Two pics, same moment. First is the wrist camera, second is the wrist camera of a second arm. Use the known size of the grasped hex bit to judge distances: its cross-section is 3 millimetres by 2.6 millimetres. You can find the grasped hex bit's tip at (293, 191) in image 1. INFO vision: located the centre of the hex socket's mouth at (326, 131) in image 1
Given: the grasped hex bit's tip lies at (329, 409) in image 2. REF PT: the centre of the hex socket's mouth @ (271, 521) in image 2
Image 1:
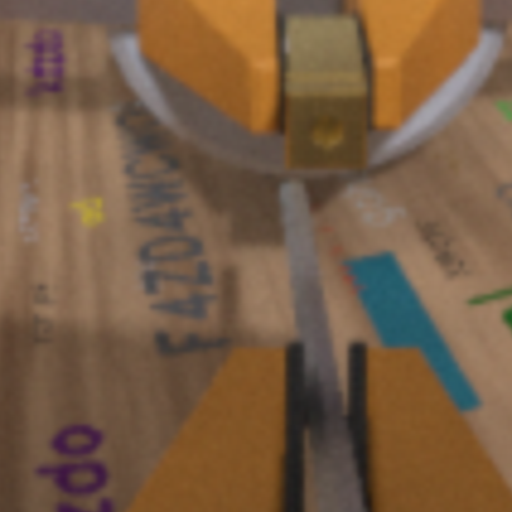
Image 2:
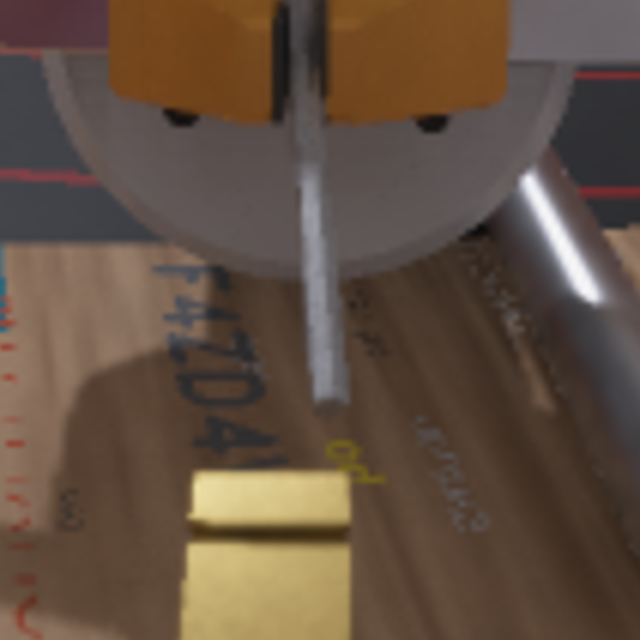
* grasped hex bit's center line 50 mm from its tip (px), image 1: (327, 421)
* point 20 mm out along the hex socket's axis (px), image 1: (331, 199)
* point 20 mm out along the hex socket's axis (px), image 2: (278, 330)
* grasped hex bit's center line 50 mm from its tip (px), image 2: (301, 37)
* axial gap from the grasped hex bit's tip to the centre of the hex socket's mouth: 13.3 mm
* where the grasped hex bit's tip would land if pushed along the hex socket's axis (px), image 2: (330, 541)
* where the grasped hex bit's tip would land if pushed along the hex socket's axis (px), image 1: (293, 146)

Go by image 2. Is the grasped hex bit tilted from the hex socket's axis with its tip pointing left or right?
right

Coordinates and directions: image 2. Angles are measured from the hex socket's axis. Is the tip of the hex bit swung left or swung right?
It's swung right.

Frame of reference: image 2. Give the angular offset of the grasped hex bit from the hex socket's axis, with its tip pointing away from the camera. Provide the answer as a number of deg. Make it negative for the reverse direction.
4.5

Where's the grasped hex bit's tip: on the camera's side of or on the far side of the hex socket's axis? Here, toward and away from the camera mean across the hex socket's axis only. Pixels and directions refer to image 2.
far side

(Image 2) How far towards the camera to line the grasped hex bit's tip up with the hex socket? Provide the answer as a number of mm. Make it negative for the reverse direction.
2.0

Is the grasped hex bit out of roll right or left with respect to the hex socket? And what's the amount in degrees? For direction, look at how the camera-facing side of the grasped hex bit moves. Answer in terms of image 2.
Unclear from this view: somewhere between 28.0° left and 20.0° right. A closer look or another angle would help.

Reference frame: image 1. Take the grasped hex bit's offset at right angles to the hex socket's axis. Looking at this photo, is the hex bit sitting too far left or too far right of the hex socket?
It's sitting too far left.

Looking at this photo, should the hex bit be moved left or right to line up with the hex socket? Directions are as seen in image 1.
It should be moved right.

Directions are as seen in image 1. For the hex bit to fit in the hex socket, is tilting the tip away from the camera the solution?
No

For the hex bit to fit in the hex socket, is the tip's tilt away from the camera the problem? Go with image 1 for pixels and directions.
Yes
